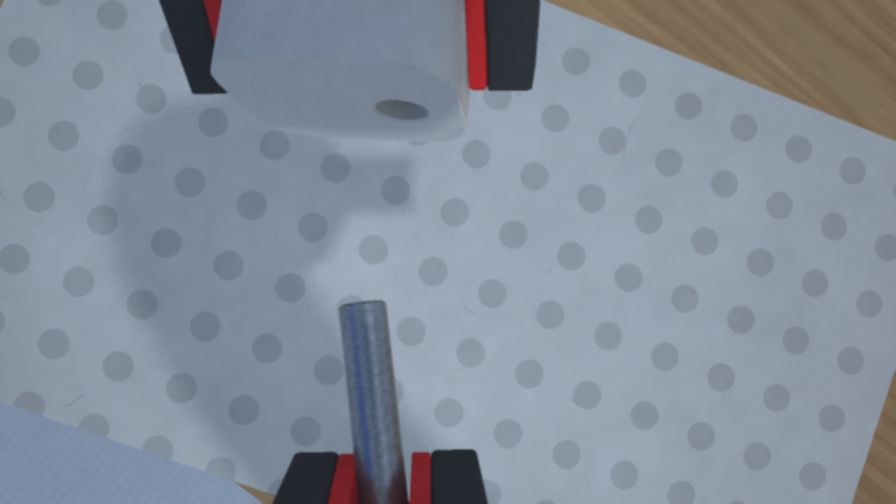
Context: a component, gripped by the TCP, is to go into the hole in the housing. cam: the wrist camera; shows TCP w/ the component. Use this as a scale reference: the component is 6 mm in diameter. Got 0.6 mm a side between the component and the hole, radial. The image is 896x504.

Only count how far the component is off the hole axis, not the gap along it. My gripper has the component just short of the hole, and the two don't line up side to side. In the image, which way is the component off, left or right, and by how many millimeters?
Left, 2.1 mm
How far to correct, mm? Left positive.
-2.1 mm
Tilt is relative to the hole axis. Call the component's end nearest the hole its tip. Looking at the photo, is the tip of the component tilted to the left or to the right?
To the left.
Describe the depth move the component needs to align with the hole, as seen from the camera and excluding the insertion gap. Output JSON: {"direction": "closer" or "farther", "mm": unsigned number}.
{"direction": "farther", "mm": 1.0}
